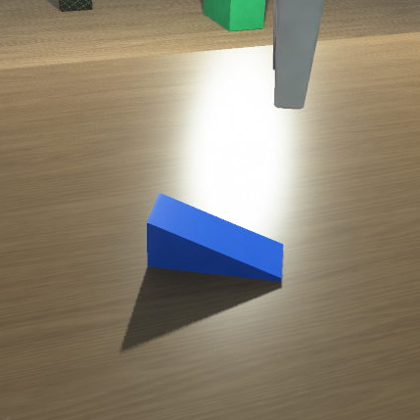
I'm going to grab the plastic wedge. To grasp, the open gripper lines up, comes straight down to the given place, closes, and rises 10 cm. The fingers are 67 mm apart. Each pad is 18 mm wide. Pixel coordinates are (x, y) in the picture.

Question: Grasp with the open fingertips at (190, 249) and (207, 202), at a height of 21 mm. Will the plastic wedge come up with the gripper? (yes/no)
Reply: yes
